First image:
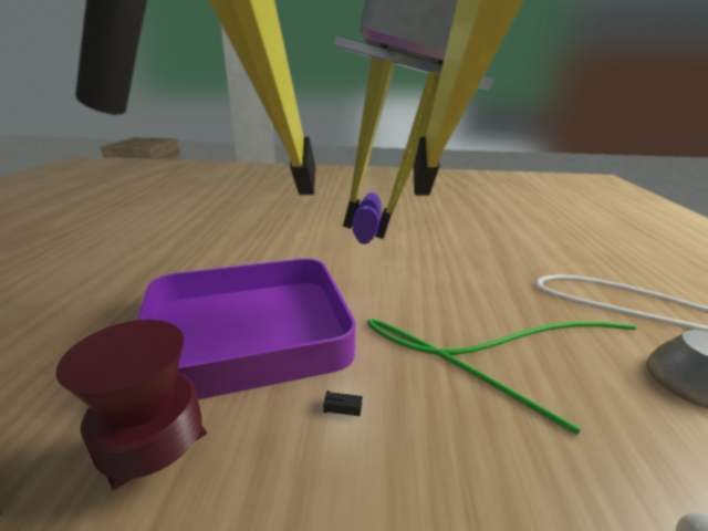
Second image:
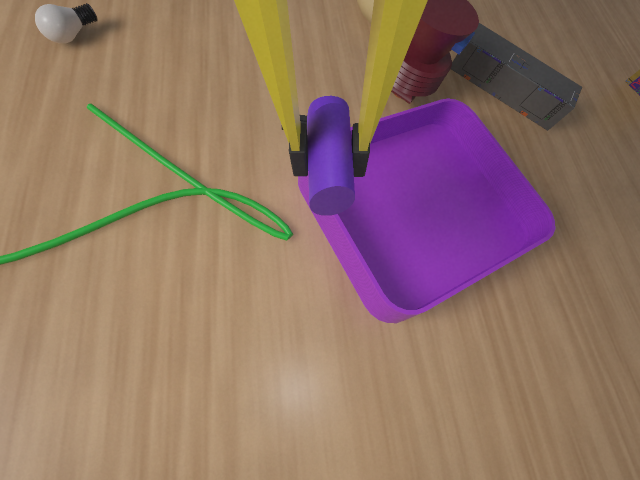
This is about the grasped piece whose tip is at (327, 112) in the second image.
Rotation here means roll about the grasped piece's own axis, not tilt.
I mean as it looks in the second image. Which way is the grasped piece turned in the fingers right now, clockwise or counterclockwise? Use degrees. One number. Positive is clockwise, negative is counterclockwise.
9

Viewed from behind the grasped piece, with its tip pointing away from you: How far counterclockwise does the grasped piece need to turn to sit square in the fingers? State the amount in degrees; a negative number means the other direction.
9

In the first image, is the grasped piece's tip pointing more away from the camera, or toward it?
Toward

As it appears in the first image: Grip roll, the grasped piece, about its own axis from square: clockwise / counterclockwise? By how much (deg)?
Counterclockwise, 9°

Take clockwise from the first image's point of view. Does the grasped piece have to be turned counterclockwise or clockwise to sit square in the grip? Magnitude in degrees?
Clockwise, 9°
